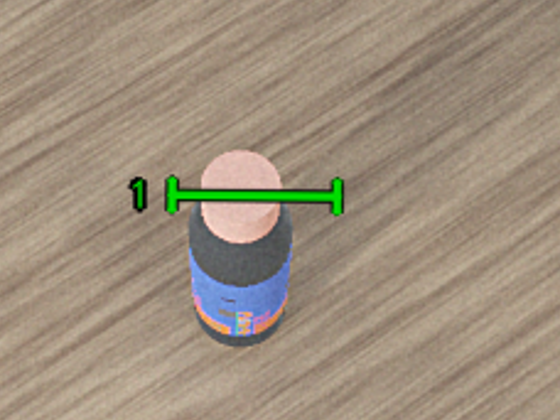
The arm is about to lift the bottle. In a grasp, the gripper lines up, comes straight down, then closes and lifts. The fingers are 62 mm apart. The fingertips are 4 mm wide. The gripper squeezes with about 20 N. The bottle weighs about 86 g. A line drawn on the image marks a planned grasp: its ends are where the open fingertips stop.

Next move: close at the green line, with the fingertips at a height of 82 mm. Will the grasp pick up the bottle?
No
